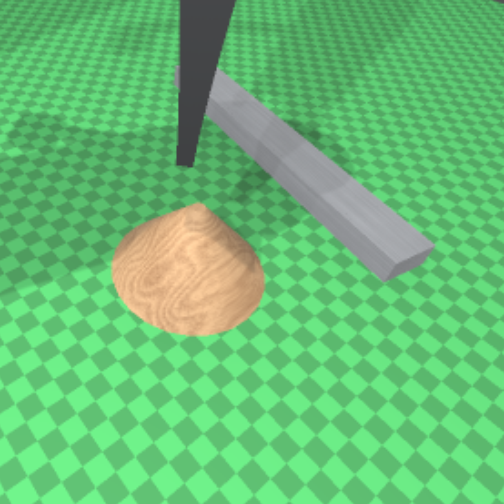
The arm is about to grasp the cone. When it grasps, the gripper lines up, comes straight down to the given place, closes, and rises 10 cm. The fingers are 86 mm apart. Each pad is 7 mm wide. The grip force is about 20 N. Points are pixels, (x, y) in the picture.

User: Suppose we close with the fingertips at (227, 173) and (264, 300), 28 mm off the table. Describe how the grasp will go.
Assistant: The fingers miss it, and close on air.
